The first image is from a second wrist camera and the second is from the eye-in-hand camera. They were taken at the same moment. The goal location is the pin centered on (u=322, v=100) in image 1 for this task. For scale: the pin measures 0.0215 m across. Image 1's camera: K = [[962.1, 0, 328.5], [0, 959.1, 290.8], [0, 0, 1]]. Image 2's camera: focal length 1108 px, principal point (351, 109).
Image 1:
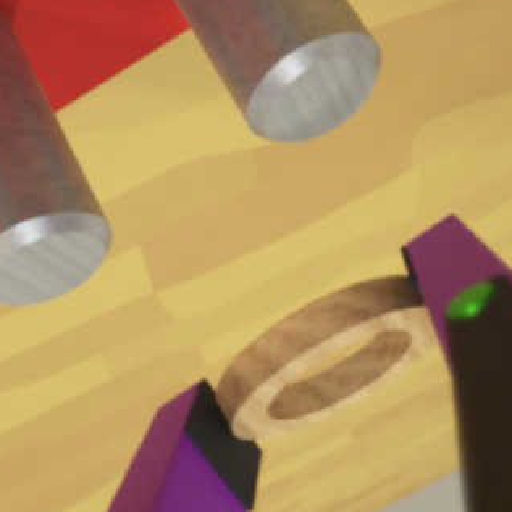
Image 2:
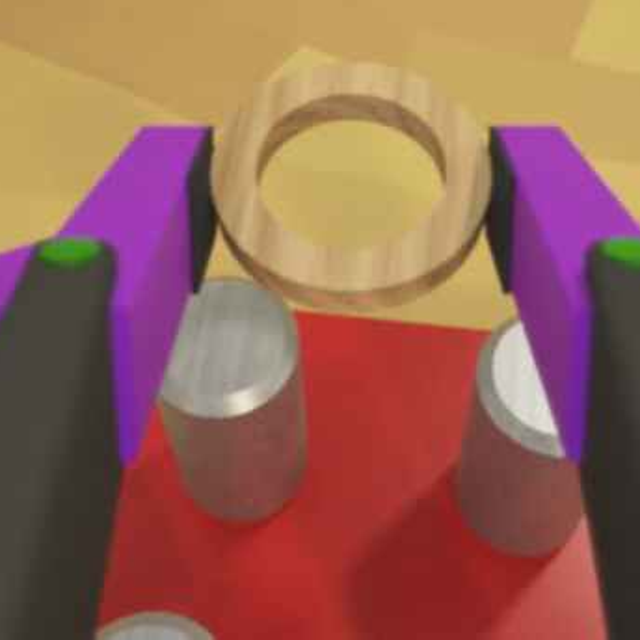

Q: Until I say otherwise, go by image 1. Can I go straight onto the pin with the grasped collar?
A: Not yet. Move the grasped collar 17.2 mm to the right and 6.3 mm toward the viewer. Then push it straight on.
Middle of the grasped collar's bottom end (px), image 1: (322, 344)
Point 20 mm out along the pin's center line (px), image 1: (392, 211)
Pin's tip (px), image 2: (220, 336)
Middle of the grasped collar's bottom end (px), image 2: (351, 193)
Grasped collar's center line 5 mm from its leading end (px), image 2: (351, 168)
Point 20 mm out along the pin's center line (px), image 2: (205, 260)
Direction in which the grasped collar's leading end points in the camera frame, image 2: [0.00, 0.63, 0.78]
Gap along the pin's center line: 28.9 mm
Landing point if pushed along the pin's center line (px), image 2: (351, 311)
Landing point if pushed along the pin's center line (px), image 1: (230, 181)
